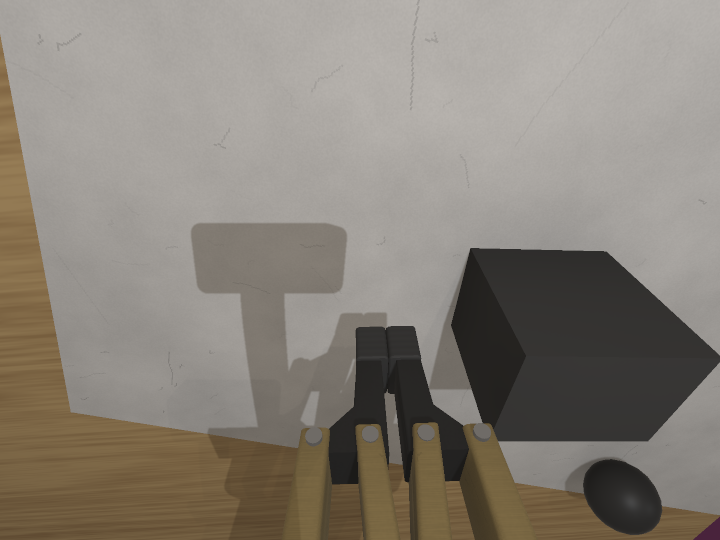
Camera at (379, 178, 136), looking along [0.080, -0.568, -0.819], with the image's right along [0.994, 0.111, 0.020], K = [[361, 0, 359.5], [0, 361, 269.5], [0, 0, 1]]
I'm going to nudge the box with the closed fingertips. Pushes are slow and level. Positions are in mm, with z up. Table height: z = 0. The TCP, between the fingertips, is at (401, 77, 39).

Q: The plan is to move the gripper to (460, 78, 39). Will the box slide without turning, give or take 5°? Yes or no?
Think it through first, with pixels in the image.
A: The push goes from (384, 345) to (533, 351).
In the image, it goes mostly right.
The center of mass is at (552, 337). Projected to the push's height, it's at (561, 352).
The push's line passes through the center of mass.
Pushing right, through the center of mass, slides it with almost no turn.
Answer: Yes
